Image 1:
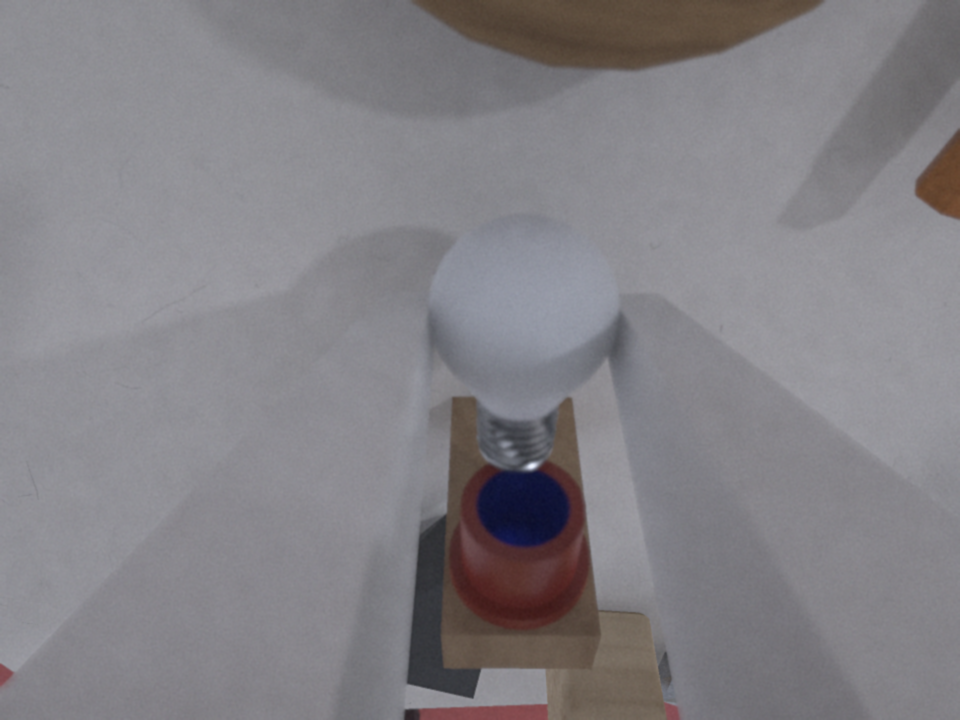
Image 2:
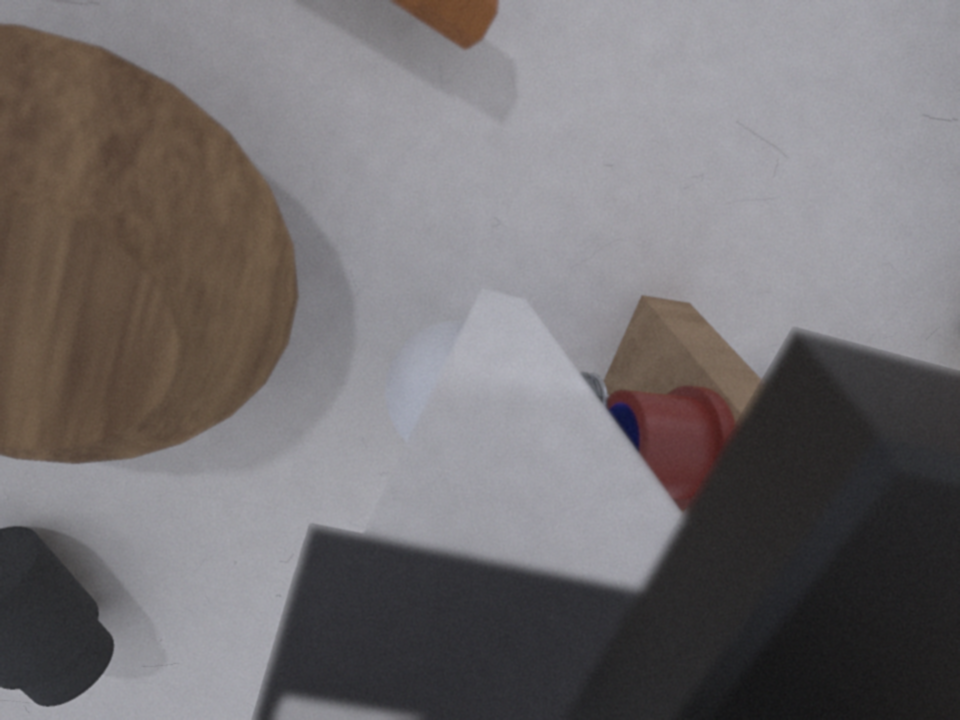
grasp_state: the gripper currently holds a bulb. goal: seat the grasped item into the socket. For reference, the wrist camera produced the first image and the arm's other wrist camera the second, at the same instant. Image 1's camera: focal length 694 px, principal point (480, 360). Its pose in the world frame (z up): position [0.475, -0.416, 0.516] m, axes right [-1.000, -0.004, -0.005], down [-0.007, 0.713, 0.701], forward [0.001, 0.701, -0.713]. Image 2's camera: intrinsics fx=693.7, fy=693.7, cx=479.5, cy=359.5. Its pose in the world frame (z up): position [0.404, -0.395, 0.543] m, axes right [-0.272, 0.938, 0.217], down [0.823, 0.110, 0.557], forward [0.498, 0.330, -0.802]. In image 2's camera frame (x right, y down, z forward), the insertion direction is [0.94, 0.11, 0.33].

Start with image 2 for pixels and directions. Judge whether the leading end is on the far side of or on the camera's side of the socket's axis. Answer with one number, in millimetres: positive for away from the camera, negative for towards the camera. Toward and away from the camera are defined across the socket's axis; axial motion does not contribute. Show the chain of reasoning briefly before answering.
Image 2: leading end at (592, 405), socket at (618, 441)
Image 1: leading end at (515, 442), socket at (523, 505)
Let g be the gap along the axis, d the offset away from image 2's camera, and s the offset downward in image 2
s ≈ -6.1 mm
In image 2 it looks 5.0 mm out along the axis: 0.86 g + 0.52 d + 0.02 s = 5.0
In image 1 it looks -2.0 mm across the axis (right is positive): -0.68 d - 0.74 s = -2.0
Solving: g = 0.2 mm, d = 9.6 mm
Answer: 9.6
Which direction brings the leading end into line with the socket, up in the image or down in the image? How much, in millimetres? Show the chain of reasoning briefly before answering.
Leading end at (592, 405), socket at (618, 441)
Gap along the axis ≈ 0.2 mm
Pushed straight in, it lands at (593, 405)
Its miss has a component of 34.2 px up in the image
Scale that way ≈ 5.65 px/mm
Offset = 34.2 / 5.65 = 6.1 mm
Answer: Down, 6.1 mm
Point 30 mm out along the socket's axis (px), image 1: (536, 353)
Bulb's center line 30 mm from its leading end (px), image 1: (524, 288)
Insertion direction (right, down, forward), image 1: [0.00, 0.71, 0.70]
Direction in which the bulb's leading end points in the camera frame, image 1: [0.00, 0.72, 0.70]
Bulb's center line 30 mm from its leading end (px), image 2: (436, 389)
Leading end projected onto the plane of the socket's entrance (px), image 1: (515, 443)
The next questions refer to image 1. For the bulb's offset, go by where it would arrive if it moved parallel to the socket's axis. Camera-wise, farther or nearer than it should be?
Farther
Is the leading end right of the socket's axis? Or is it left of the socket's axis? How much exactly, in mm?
Left, 1.8 mm
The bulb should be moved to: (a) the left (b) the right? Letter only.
b
